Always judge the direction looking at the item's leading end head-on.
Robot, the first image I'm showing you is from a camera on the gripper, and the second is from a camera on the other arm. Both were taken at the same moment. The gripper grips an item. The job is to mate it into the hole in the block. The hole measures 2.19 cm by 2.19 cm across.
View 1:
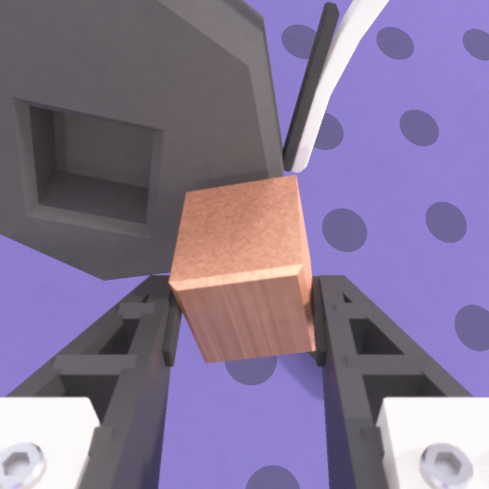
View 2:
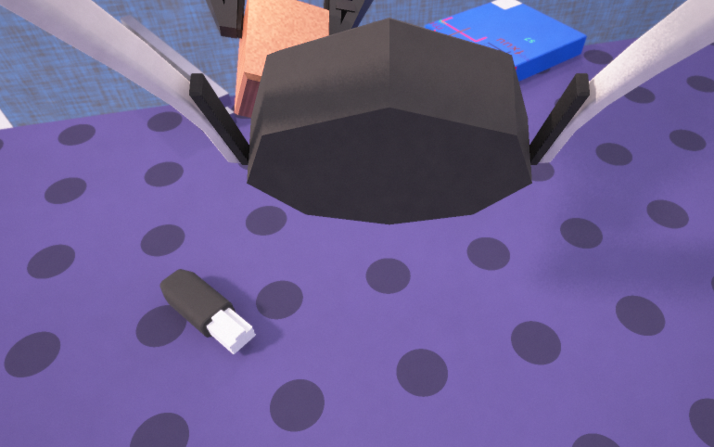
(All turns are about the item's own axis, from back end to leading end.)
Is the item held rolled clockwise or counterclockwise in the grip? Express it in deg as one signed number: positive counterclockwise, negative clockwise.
-11
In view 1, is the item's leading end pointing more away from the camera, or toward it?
away
